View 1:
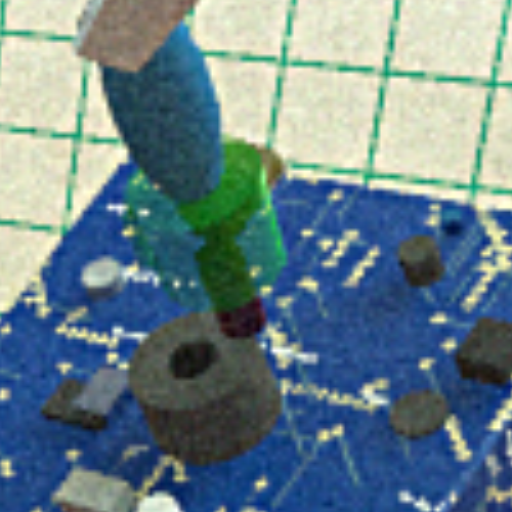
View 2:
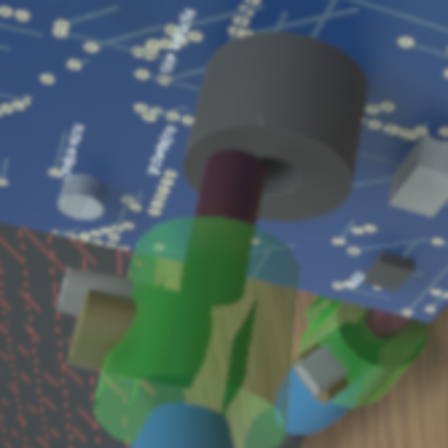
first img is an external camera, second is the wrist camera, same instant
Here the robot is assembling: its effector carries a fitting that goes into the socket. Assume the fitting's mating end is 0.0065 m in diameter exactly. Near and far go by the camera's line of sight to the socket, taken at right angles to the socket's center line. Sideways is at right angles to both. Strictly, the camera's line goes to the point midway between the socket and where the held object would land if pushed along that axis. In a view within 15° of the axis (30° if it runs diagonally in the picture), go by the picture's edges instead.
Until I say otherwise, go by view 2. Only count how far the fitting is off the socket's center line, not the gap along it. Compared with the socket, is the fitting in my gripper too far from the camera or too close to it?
It's too close to the camera.
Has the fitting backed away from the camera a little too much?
No
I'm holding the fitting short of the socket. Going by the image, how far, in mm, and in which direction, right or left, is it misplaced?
3.6 mm, left
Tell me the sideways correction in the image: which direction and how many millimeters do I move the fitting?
Right, 3.6 mm
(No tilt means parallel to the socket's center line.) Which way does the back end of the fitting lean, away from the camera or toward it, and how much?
Toward the camera, 3 degrees.
